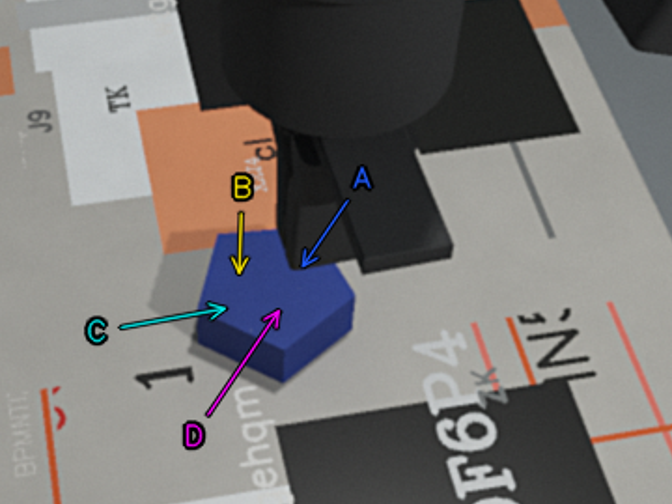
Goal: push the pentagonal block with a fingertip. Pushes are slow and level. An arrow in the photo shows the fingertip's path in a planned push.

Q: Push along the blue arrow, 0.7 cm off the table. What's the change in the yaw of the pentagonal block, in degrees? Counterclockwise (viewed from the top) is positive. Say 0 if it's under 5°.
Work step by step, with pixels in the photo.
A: The push goes from (347, 200) to (302, 266).
In the photo, it goes mostly down.
The center of mass is at (272, 299). Projected to the push's height, it's at (272, 306).
The push's line passes through the center of mass.
Pushing down, through the center of mass, slides it with almost no turn.
Answer: 0
